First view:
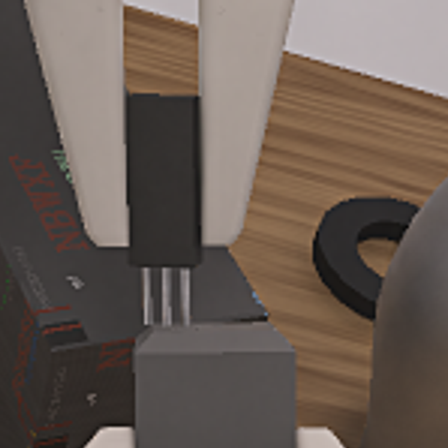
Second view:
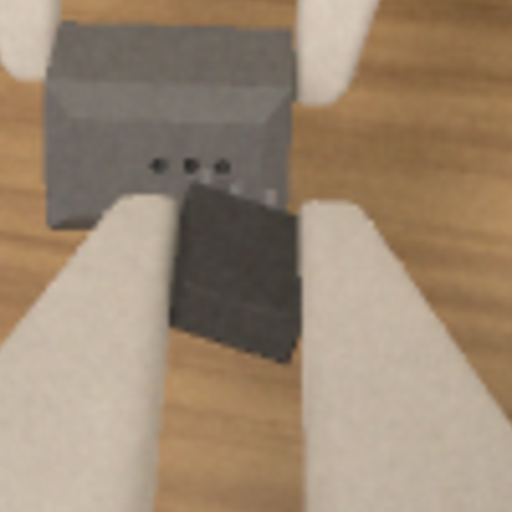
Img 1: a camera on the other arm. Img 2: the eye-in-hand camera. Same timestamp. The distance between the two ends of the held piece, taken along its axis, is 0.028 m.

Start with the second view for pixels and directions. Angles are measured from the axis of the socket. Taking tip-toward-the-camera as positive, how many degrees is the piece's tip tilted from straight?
-4.6 degrees

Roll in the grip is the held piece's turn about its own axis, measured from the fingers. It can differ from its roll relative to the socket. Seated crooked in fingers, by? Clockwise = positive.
+17.7°

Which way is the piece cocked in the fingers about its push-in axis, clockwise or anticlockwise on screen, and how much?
clockwise, 17.7°

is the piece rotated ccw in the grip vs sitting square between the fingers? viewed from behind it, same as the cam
no

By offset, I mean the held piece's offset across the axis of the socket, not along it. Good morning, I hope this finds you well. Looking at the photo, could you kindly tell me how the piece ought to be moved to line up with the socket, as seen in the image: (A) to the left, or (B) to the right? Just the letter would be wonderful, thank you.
A

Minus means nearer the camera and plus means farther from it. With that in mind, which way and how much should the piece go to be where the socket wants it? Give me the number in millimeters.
-1.1 mm

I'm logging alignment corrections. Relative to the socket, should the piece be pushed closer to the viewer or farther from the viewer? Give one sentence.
It should be pushed closer to the viewer.

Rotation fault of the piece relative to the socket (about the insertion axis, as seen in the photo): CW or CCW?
CW

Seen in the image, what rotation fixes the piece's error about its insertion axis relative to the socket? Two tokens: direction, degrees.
anticlockwise 17.7
